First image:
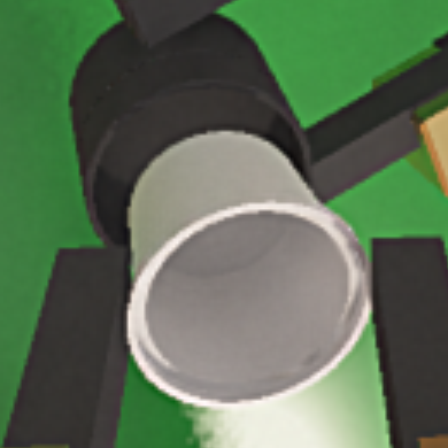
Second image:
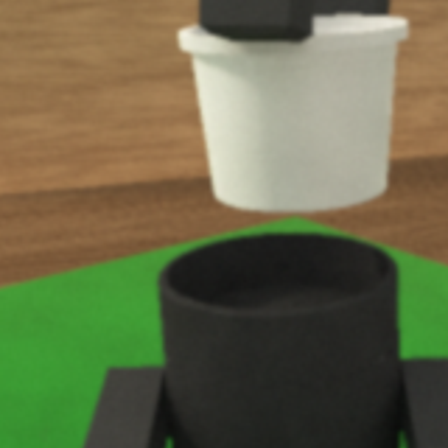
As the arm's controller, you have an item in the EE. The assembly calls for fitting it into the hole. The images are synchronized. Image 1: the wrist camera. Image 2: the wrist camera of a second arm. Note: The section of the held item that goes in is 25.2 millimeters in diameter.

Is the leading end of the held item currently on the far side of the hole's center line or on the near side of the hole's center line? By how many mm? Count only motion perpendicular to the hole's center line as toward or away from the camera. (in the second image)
near side, 1.5 mm
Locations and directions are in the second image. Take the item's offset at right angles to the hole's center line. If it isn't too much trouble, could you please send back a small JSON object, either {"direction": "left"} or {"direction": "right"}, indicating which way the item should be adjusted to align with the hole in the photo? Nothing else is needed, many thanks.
{"direction": "left"}
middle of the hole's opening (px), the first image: x=201, y=184
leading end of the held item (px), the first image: x=215, y=207
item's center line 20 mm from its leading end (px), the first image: x=246, y=292
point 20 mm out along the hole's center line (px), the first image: x=226, y=260
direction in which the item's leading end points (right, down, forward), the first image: [-0.22, -0.41, 0.88]
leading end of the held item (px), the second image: x=300, y=187
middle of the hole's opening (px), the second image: x=277, y=267
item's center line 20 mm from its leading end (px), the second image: x=294, y=51
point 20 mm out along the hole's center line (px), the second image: x=271, y=138
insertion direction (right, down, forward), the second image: [0.05, 0.97, 0.23]
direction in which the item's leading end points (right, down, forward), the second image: [0.05, 0.97, 0.24]
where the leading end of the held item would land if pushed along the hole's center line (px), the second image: x=303, y=269
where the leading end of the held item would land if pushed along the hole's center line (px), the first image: x=199, y=161
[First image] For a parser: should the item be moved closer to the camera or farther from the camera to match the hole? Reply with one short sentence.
It should be moved farther from the camera.
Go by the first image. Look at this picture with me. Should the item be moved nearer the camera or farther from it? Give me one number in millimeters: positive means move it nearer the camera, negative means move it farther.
-4.1 mm
